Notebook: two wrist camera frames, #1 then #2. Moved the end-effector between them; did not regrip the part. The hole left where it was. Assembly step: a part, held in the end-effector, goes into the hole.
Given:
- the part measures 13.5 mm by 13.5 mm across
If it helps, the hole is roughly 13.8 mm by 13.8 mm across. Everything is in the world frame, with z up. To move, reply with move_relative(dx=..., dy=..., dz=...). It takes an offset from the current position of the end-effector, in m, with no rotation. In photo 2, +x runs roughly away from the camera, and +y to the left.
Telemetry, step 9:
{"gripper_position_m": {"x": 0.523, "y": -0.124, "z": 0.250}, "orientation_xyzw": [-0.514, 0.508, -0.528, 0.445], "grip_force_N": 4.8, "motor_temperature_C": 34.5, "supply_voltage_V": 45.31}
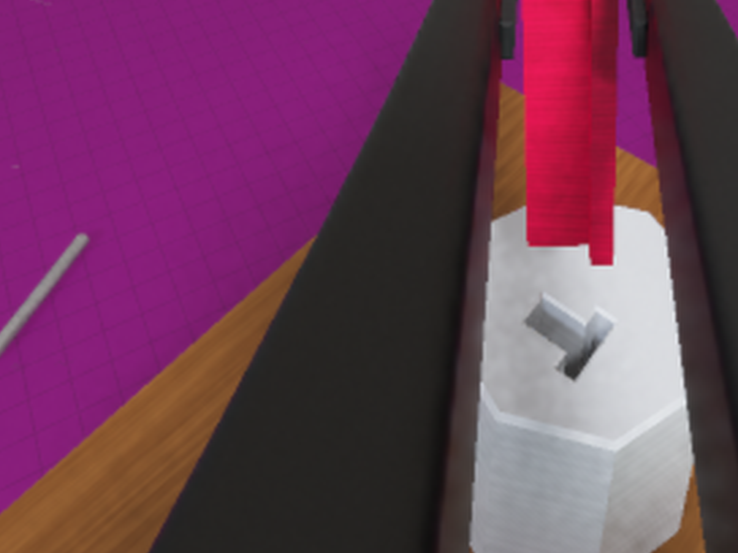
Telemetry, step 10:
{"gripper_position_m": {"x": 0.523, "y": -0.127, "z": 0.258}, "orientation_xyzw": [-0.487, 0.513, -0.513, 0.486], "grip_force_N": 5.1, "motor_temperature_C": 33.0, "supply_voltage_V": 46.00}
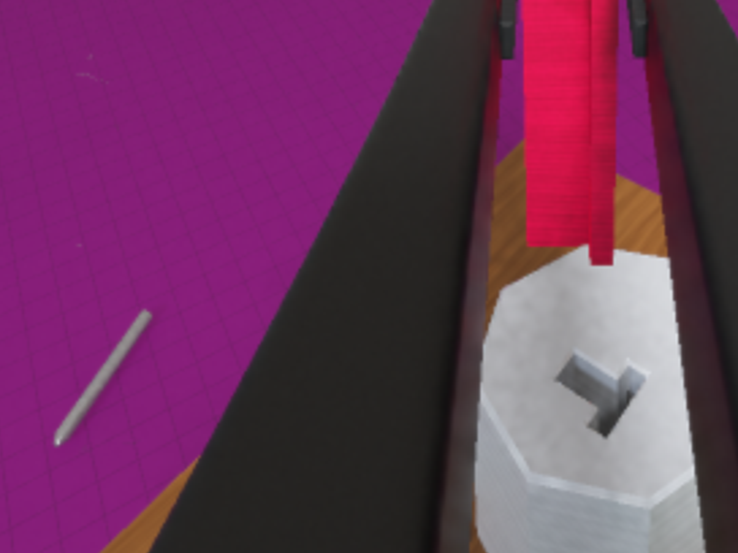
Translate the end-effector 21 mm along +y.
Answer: move_relative(dx=0.000, dy=0.021, dz=0.000)
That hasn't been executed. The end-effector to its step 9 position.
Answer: move_relative(dx=0.000, dy=0.003, dz=-0.008)
